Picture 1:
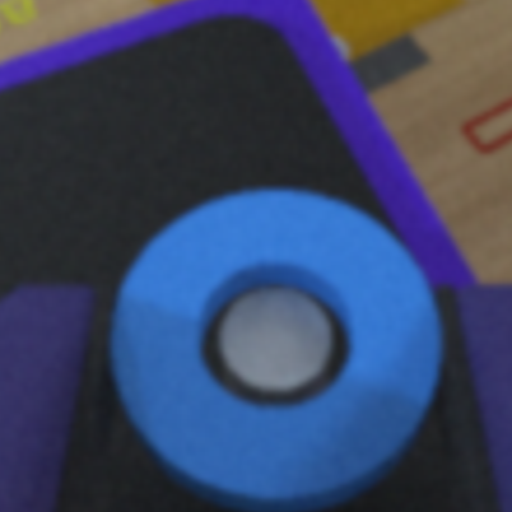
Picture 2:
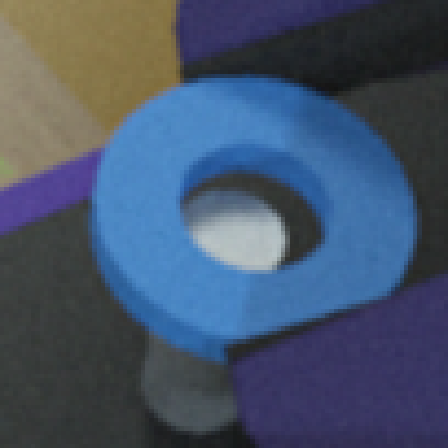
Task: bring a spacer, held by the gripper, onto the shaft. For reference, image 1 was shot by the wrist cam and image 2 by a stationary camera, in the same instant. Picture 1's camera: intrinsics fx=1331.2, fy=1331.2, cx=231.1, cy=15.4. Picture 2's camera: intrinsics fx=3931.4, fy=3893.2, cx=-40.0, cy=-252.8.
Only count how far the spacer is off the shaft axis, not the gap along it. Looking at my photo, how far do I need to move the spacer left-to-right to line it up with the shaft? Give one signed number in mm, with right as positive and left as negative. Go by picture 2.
-2 mm

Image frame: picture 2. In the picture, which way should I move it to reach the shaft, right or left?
left

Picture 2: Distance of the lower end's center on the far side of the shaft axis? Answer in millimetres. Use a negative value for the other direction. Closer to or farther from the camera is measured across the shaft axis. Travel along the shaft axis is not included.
1

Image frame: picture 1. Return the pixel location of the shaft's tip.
(275, 337)

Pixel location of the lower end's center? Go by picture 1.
(275, 353)

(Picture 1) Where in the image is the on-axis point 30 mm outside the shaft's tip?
(274, 152)

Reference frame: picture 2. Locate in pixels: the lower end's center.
(248, 233)

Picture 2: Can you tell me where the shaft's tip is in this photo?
(229, 235)

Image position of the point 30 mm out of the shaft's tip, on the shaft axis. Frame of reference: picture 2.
(277, 27)

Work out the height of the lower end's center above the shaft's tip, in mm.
0

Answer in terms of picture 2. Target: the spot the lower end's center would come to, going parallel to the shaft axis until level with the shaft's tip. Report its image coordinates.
(248, 235)

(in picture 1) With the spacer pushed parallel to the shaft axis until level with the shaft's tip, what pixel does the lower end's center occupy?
(275, 354)

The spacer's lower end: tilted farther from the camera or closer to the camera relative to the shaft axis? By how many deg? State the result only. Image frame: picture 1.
0.0°

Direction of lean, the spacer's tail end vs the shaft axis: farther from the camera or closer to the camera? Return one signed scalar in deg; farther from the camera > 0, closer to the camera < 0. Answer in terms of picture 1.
0.0
